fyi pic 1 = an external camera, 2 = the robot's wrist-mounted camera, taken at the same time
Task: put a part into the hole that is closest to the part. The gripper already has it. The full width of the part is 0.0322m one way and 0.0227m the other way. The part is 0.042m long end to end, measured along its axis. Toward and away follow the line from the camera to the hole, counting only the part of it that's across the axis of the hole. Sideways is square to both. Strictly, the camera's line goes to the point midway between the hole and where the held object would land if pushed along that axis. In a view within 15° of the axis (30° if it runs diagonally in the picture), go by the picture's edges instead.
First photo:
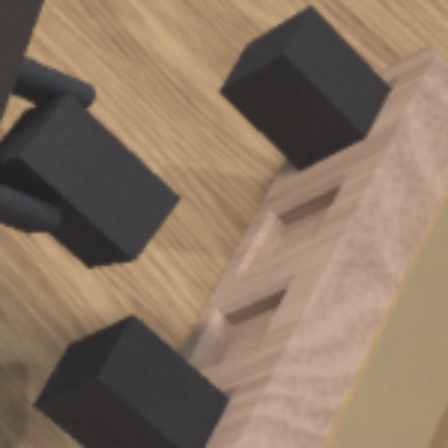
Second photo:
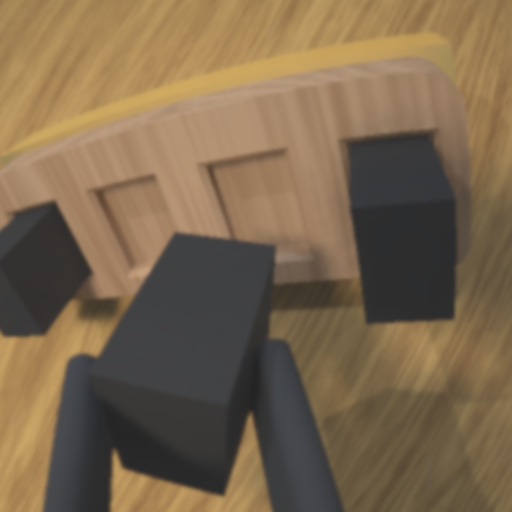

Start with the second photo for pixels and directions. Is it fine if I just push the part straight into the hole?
No. Roll the part 17 deg counterclockwise, as seen from its tail end. Then push it straight in.

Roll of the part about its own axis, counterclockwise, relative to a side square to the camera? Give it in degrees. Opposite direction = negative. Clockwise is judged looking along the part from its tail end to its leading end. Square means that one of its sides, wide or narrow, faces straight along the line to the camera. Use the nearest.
17
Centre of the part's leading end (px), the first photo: [134, 234]
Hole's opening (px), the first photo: [236, 327]
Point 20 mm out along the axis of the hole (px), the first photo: [187, 282]
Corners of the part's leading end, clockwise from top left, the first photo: [133, 208], [182, 198], [135, 261], [88, 269]
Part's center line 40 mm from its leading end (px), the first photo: [27, 137]
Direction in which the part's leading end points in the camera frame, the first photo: [0.68, 0.60, 0.42]
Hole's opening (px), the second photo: [257, 212]
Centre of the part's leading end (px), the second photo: [225, 295]
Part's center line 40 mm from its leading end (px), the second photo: [167, 435]
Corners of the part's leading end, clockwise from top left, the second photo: [174, 231], [276, 245], [267, 350], [183, 334]
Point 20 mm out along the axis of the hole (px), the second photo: [244, 247]
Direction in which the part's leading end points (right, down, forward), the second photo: [0.32, -0.66, 0.68]
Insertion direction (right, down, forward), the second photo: [0.32, -0.66, 0.68]
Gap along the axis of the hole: 40.9 mm
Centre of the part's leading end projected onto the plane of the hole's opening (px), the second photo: [257, 211]
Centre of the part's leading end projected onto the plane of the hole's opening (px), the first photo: [236, 327]
